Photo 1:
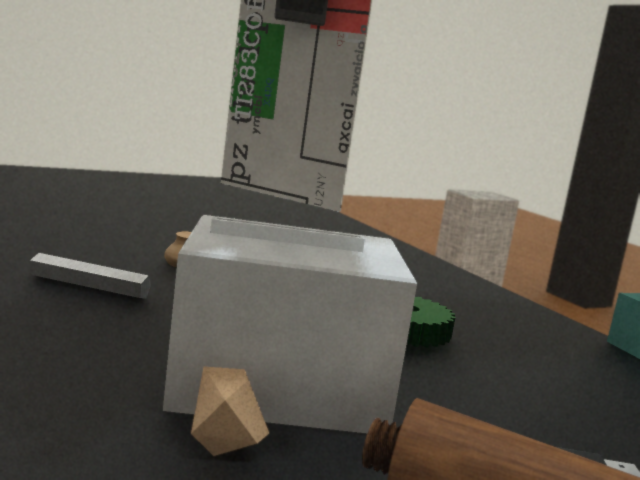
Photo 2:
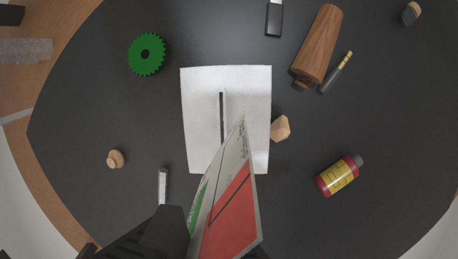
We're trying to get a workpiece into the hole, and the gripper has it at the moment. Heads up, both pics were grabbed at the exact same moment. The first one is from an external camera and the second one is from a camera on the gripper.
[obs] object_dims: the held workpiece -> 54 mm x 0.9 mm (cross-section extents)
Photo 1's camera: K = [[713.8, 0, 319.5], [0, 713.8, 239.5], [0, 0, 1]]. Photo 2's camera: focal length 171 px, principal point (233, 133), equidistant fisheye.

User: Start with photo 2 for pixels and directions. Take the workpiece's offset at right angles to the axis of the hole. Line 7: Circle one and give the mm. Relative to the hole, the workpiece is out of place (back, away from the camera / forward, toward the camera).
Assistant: Back, away from the camera, 5.4 mm
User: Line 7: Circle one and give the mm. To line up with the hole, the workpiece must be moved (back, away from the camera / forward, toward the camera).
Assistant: Forward, toward the camera, 5.4 mm
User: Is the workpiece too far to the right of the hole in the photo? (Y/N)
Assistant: Y
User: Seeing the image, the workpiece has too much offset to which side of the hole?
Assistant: The right
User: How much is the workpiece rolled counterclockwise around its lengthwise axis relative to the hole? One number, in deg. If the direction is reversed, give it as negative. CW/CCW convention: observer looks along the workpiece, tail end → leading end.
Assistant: -31.3
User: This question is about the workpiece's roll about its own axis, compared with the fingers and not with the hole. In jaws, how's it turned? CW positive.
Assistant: +31.3°
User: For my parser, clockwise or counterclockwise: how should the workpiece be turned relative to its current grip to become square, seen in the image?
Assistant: counterclockwise
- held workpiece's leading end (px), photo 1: (278, 196)
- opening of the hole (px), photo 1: (288, 227)
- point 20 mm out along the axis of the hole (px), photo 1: (295, 176)
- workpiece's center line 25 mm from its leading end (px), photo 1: (286, 131)
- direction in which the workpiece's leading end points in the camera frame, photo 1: [-0.14, 0.96, 0.22]
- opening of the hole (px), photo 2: (222, 132)
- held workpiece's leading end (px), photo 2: (221, 146)
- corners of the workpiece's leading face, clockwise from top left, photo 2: (241, 112), (242, 112), (204, 176), (203, 175)
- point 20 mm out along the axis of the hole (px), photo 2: (218, 143)
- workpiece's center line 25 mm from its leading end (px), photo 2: (216, 166)
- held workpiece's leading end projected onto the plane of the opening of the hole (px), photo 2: (222, 140)
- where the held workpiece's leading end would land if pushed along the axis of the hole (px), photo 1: (274, 225)
